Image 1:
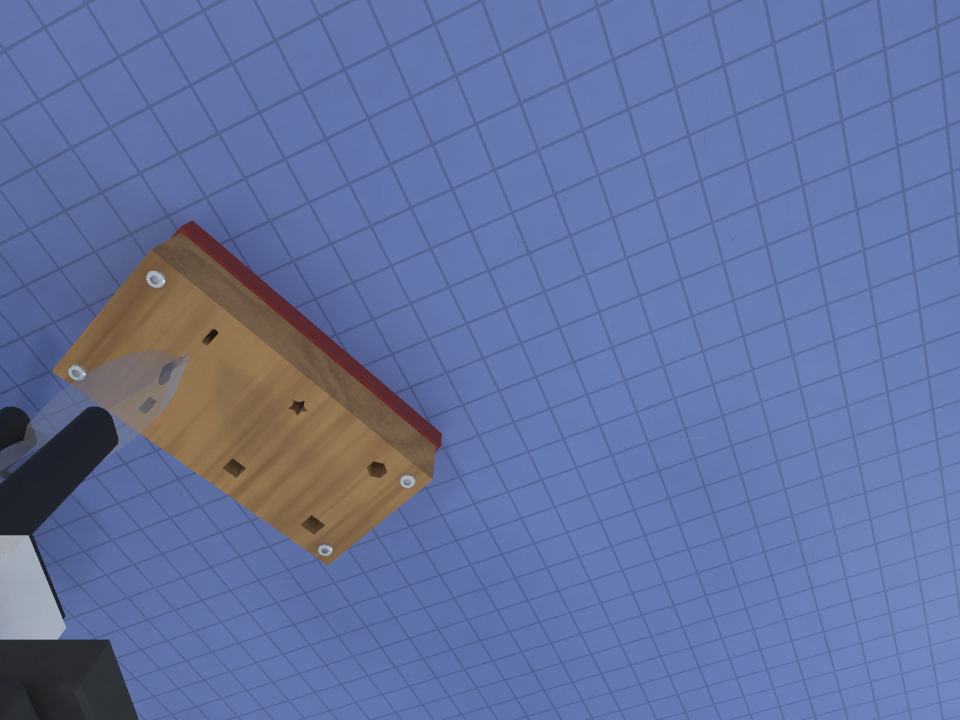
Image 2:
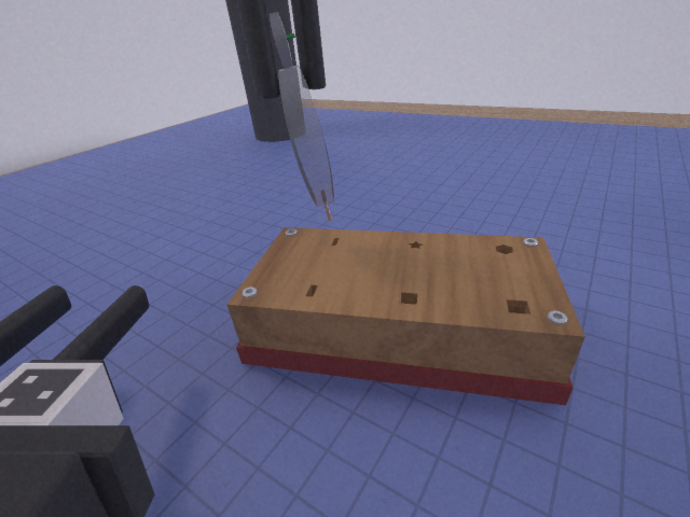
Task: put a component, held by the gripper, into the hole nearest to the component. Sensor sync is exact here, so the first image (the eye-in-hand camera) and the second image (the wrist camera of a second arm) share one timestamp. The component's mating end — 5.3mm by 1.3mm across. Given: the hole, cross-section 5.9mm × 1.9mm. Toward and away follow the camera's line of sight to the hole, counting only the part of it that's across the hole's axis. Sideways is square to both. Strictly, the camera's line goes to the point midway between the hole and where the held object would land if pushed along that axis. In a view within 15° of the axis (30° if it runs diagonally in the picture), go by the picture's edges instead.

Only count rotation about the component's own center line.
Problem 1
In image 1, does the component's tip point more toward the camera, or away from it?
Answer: away

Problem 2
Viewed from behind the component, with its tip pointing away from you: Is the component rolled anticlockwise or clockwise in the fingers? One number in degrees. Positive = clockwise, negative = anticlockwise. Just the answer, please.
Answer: 26
